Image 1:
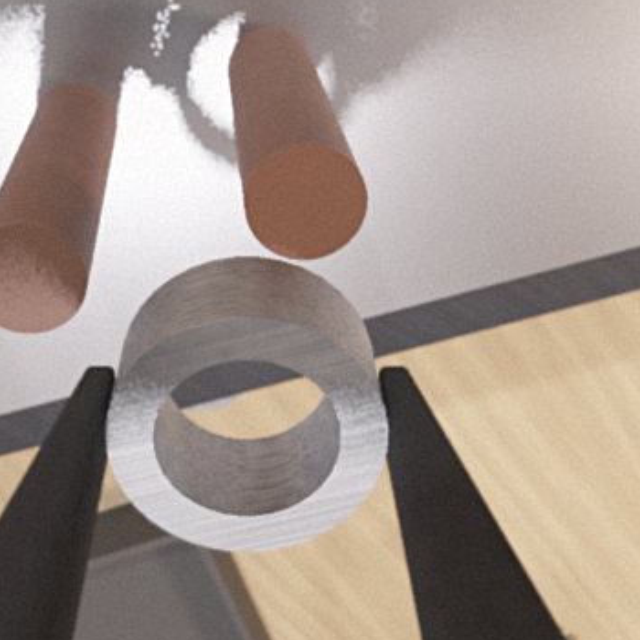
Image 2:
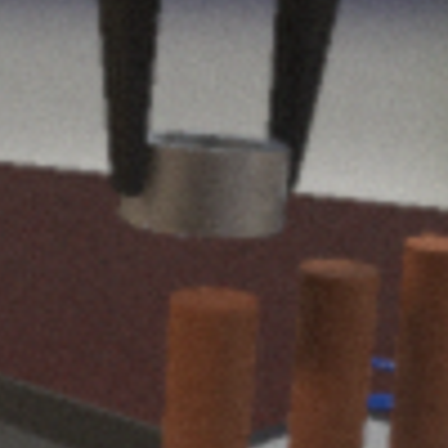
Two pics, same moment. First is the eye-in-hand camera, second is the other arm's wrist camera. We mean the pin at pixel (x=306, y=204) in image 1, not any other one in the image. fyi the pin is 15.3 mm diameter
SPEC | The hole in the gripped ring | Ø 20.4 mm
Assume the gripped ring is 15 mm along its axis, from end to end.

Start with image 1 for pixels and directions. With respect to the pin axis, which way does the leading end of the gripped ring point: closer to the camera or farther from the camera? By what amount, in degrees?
farther, 1°
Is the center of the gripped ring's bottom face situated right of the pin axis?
no
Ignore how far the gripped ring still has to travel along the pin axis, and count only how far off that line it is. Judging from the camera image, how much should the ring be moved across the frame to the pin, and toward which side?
10.5 mm toward the right
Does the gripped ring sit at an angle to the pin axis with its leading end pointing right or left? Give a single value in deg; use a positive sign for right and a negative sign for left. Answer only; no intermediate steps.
3
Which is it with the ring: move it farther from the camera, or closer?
Move it closer to the camera, 16.0 mm.
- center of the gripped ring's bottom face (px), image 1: [247, 368]
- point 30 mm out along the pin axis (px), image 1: [337, 320]
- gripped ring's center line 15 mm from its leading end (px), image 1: [247, 440]
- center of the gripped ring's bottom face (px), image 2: [200, 221]
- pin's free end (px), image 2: [213, 298]
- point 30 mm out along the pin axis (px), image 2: [221, 126]
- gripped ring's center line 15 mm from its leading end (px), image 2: [207, 141]
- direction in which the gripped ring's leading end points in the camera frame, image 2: [-0.07, 0.98, 0.18]
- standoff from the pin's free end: 0.0096 m
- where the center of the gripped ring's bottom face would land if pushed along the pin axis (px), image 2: [198, 272]
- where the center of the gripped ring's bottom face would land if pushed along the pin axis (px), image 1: [243, 330]
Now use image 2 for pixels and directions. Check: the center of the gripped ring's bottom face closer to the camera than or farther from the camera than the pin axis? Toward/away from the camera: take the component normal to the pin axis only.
farther
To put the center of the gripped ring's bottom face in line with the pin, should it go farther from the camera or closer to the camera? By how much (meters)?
closer, 0.0189 m
